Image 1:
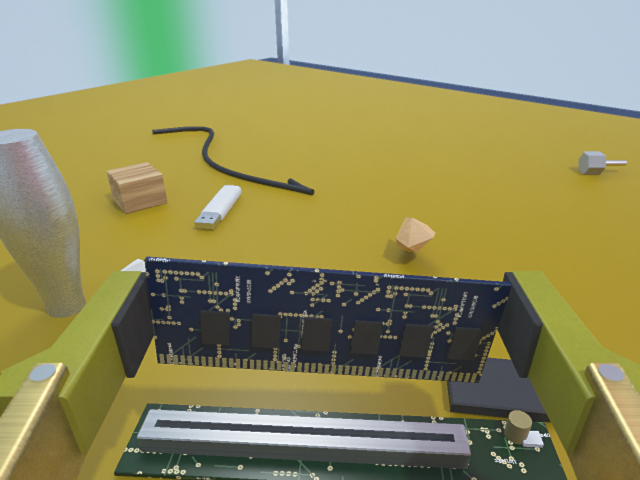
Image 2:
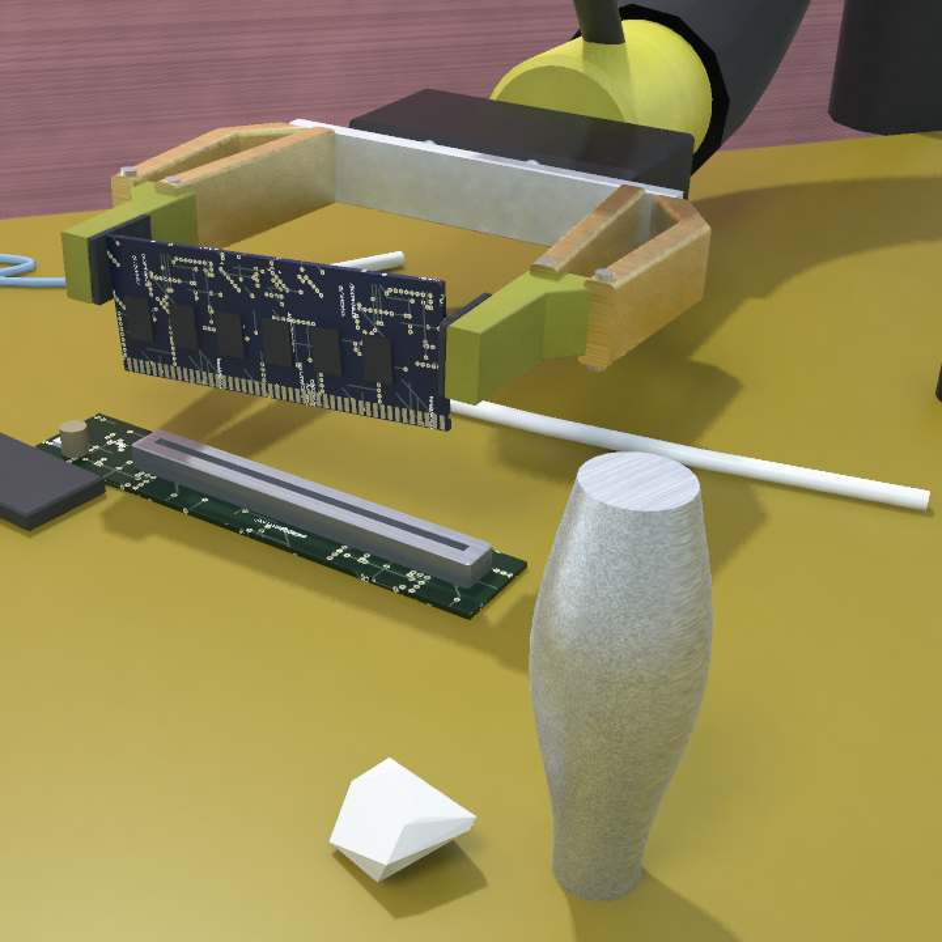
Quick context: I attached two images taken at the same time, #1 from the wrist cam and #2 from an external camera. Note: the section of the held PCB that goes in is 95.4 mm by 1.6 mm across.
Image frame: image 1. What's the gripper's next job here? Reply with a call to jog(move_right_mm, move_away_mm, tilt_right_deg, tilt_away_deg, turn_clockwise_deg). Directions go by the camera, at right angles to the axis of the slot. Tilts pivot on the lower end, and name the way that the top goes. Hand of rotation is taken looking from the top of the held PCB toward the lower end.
jog(-6.0, -0.7, -5, 0, 3)
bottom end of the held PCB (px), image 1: (320, 371)
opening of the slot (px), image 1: (302, 430)
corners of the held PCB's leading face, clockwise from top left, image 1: (167, 360), (469, 379), (470, 383), (166, 364)
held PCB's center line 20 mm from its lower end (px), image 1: (326, 319)
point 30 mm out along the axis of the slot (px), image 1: (299, 361)
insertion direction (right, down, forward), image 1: [0.00, 0.86, 0.50]
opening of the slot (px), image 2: (303, 491)
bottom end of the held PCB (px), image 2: (279, 398)
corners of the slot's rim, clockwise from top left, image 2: (156, 443), (164, 439), (465, 544), (459, 549)
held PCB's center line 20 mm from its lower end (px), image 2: (271, 322)
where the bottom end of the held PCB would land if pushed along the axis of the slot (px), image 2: (281, 486)
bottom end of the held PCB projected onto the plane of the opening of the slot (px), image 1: (320, 427)
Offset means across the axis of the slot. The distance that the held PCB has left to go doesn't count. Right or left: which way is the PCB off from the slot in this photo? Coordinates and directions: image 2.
It's off to the left.
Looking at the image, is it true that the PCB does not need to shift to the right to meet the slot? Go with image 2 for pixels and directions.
No
